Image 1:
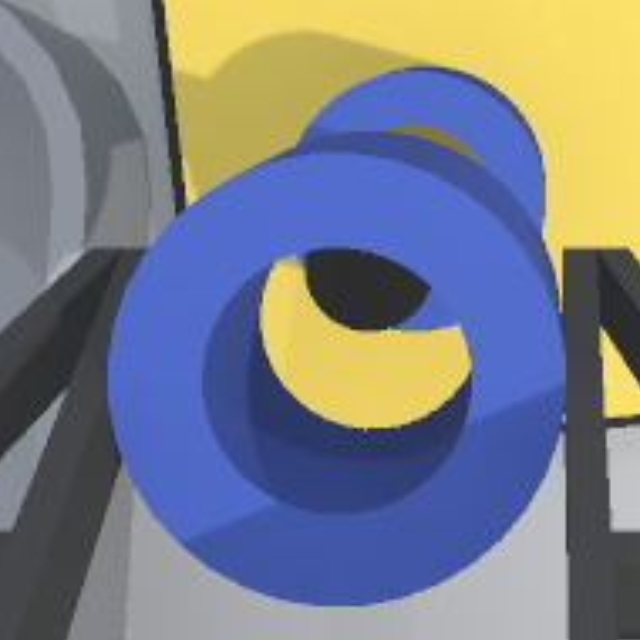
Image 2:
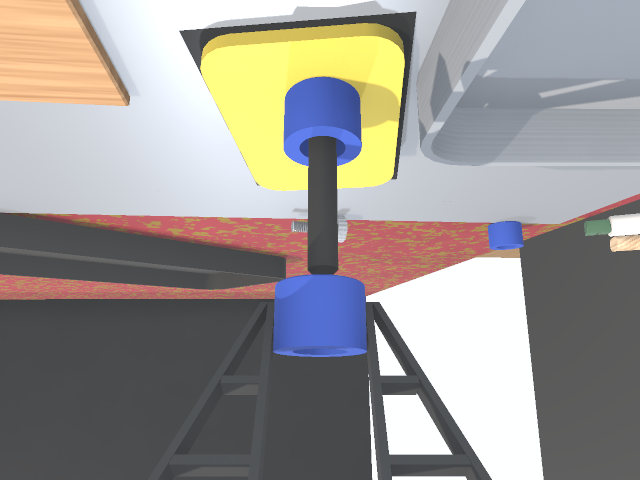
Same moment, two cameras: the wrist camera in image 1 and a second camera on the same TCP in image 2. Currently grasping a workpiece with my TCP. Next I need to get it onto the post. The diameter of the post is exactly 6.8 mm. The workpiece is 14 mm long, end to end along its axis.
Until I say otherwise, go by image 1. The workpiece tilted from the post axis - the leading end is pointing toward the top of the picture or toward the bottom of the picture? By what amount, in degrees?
0 degrees
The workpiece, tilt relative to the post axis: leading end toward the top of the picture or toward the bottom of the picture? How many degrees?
0 degrees
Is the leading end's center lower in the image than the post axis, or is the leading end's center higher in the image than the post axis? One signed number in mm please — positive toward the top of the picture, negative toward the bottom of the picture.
-2
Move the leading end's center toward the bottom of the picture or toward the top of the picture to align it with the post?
up
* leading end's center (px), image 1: (372, 318)
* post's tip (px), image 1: (365, 272)
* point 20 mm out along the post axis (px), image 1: (308, 354)
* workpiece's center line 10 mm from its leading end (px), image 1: (347, 362)
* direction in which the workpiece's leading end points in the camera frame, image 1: [0.00, -0.05, 1.00]
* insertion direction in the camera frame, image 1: [0.00, -0.05, 1.00]
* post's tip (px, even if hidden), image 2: (322, 276)
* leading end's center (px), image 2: (320, 286)
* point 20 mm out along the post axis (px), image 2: (323, 371)
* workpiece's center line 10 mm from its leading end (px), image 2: (319, 333)
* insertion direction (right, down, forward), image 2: [0.00, -0.94, 0.34]
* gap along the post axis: 3 mm
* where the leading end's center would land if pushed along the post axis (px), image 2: (320, 273)
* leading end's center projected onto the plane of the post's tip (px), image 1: (377, 309)
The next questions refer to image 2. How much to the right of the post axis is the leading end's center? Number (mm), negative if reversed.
-1
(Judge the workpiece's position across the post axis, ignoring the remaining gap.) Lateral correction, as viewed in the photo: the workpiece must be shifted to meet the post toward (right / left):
Right
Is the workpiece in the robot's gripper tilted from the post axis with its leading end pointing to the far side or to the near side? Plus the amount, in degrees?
0 degrees
